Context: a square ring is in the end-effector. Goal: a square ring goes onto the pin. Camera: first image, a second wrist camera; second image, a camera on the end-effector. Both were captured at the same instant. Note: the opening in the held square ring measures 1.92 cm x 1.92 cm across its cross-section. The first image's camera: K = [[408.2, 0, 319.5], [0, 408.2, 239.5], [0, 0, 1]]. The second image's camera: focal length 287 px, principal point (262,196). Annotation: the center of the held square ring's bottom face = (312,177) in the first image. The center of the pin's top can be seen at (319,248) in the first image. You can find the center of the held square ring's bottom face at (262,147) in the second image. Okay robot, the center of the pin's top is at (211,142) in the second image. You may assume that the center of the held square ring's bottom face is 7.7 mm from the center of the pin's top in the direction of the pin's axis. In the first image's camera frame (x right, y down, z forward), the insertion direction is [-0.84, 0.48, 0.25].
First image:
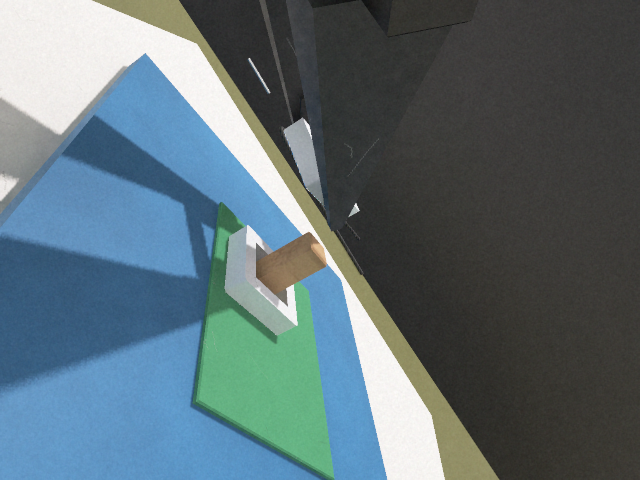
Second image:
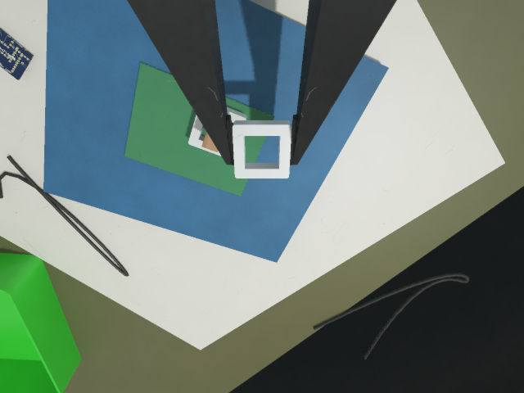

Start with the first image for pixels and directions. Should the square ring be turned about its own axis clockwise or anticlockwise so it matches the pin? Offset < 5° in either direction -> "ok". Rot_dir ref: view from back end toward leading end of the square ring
Clockwise

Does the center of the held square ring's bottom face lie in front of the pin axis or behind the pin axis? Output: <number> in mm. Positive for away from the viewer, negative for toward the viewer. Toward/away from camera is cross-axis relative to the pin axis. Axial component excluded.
17.1
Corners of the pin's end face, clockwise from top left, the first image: (311,232), (323,247), (326,263), (313,248)
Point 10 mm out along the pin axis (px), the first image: (342,234)
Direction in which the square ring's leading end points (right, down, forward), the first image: [-0.84, 0.48, 0.25]
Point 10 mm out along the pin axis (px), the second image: (209,148)
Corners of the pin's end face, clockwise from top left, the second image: (206,133), (221,138), (216,151), (202,146)
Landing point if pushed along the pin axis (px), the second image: (262,142)
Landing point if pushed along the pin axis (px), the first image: (296,187)

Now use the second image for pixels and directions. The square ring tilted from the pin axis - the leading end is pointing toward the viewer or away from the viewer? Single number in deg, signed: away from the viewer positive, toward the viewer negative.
0
